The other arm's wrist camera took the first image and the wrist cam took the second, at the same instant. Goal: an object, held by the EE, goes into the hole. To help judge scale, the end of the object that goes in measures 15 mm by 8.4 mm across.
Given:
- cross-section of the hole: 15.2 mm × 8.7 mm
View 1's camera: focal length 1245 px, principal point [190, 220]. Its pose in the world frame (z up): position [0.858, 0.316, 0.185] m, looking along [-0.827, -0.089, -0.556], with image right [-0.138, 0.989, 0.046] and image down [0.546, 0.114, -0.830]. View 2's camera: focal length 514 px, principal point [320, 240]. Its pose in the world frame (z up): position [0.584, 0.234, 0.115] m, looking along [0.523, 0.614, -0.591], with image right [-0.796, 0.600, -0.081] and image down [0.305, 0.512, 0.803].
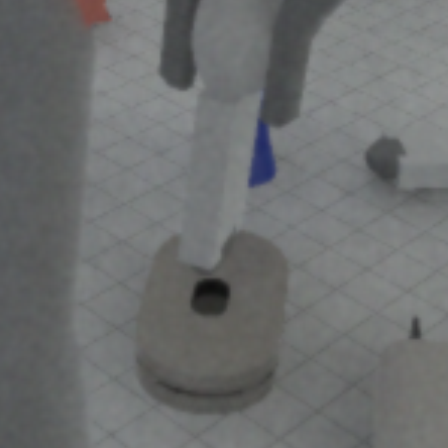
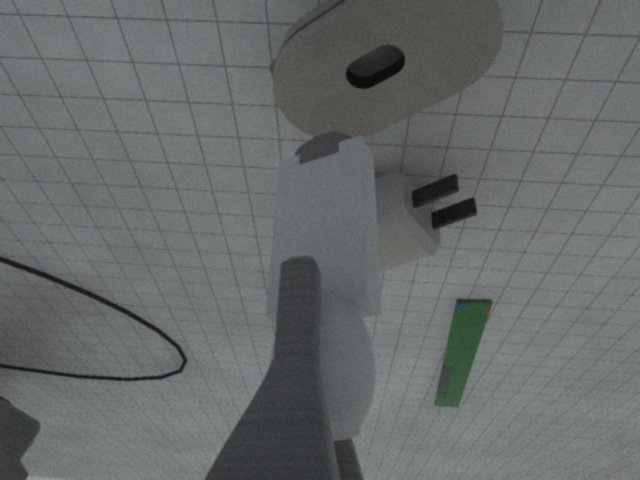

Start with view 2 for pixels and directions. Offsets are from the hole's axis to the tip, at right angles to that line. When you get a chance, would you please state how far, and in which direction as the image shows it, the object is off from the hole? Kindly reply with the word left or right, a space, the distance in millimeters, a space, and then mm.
left 10.2 mm

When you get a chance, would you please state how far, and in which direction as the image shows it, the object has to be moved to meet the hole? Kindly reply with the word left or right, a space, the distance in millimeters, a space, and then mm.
right 10.2 mm

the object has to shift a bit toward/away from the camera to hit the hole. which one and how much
toward, 7.6 mm

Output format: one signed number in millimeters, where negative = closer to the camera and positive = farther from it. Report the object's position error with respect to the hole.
7.6

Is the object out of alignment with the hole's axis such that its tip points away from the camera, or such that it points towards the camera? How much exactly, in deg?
Towards, 1°

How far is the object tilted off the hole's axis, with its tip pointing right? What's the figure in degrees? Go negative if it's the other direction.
-3

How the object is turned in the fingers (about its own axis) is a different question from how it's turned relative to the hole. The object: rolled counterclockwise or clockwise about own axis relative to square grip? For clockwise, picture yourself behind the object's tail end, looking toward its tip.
Counterclockwise

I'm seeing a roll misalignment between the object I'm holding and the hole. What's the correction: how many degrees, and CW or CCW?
12° CCW

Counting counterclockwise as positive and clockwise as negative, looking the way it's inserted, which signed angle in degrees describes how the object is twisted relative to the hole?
-12°

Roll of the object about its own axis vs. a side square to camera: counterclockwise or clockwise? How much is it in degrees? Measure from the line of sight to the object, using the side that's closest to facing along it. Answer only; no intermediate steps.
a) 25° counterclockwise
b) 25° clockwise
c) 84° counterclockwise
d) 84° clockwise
a
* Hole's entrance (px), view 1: [210, 296]
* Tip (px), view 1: [206, 266]
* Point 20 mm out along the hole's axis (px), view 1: [215, 226]
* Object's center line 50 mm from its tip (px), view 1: [235, 58]
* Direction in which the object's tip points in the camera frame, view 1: [-0.11, 0.84, 0.53]
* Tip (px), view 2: [326, 139]
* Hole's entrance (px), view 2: [374, 67]
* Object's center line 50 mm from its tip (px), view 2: [322, 340]
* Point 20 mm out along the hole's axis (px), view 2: [373, 123]
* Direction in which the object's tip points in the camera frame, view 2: [0.02, -0.82, 0.57]
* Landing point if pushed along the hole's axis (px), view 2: [331, 91]
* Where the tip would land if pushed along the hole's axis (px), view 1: [202, 330]
